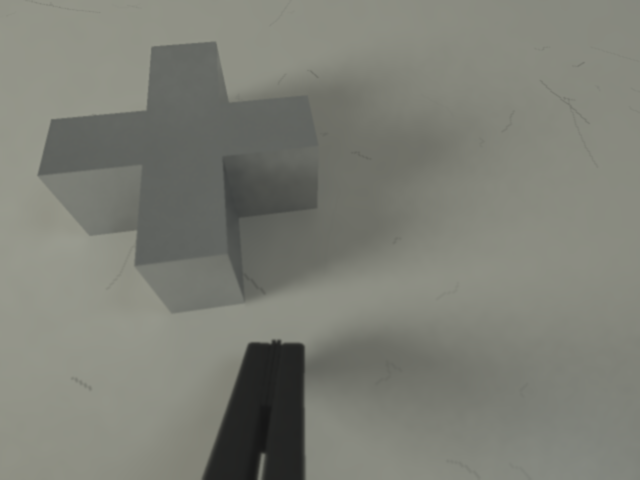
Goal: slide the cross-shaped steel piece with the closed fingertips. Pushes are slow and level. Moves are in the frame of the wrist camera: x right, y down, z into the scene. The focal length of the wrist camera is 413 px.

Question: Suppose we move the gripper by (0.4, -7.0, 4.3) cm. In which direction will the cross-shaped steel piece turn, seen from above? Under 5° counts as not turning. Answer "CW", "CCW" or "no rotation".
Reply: CCW

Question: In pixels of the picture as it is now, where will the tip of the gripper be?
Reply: (299, 144)

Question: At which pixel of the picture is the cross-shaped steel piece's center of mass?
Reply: (195, 167)

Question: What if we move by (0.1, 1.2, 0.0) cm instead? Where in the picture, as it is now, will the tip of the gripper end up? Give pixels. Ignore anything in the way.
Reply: (279, 405)
